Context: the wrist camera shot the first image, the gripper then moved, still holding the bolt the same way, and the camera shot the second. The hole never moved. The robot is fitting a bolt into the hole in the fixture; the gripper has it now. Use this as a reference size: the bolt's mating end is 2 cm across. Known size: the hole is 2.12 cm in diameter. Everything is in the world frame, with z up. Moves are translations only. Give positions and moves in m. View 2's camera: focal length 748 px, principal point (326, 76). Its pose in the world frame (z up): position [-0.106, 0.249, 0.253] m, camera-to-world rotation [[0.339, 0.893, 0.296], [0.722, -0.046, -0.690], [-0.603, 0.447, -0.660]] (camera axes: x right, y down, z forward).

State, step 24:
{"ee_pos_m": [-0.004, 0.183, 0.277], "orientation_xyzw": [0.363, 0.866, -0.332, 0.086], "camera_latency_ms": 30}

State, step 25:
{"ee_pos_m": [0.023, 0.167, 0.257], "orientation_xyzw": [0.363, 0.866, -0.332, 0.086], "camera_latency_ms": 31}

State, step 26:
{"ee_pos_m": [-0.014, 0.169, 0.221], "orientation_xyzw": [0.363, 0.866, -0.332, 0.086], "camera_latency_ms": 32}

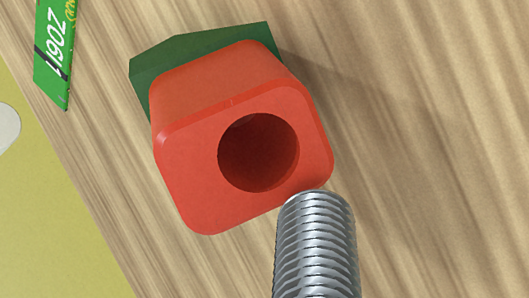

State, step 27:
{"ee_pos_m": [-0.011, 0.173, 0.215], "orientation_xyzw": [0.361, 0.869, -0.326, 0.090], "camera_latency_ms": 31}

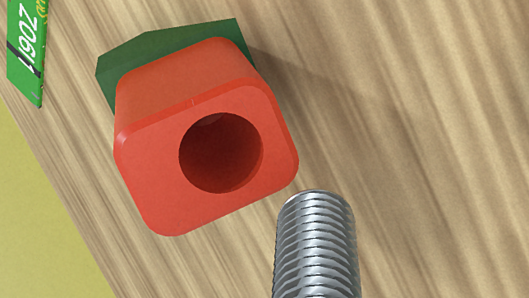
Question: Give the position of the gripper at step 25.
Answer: [0.023, 0.167, 0.257]
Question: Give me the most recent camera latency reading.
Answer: 31 ms
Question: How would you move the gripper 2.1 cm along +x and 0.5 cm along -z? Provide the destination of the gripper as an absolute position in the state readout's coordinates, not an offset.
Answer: [0.010, 0.173, 0.210]
